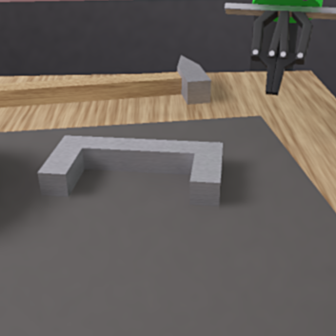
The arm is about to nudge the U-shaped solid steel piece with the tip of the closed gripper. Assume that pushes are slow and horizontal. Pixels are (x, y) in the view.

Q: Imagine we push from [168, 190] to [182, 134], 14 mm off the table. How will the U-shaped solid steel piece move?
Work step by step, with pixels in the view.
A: In the view, it goes mostly up.
The center of mass is at [137, 162].
The push's line passes right of the center of mass.
Pushing up, right of the center of mass, turns it counterclockwise.
Answer: It slides, and turns counterclockwise by about 40° (seen from above).
